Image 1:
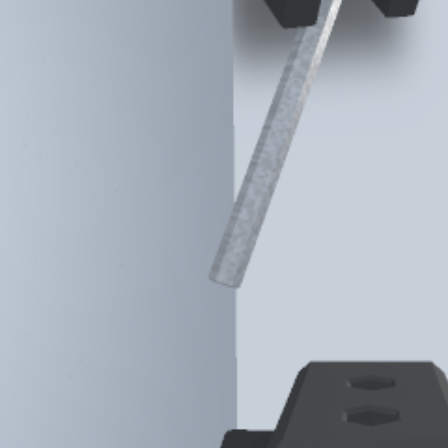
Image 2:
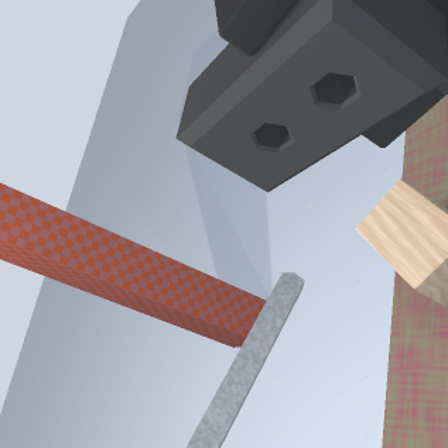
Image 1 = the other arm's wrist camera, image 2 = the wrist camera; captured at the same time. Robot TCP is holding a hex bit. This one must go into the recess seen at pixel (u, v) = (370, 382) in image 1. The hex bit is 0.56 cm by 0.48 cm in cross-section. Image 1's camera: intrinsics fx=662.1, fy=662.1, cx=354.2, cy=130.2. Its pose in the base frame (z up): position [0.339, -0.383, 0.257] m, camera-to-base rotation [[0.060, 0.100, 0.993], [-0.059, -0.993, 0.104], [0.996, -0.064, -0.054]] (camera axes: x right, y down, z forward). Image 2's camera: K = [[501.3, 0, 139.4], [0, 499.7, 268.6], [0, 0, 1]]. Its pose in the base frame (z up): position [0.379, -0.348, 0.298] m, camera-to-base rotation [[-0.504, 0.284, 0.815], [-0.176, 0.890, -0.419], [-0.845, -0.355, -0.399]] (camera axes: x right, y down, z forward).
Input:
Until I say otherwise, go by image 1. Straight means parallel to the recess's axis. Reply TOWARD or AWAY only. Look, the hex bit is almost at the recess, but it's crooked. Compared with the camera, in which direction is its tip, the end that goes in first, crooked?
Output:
TOWARD
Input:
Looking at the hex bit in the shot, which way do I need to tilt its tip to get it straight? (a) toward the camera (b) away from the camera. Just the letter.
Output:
b
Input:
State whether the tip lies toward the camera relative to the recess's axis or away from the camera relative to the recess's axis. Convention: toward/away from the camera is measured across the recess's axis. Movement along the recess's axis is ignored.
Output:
away
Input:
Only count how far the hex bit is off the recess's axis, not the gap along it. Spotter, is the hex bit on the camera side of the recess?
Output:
No
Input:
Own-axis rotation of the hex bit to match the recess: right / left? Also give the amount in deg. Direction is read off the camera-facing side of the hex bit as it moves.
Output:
right, 21°
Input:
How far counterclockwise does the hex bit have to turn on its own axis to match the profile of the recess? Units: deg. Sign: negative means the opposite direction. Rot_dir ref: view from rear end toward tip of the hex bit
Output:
+21
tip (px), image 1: (223, 284)
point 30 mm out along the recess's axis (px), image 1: (369, 160)
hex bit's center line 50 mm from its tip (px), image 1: (320, 13)
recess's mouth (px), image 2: (272, 138)
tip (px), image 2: (293, 279)
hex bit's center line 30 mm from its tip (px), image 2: (228, 400)
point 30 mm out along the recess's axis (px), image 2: (250, 295)
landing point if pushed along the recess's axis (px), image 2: (297, 236)
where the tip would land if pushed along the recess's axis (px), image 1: (222, 350)
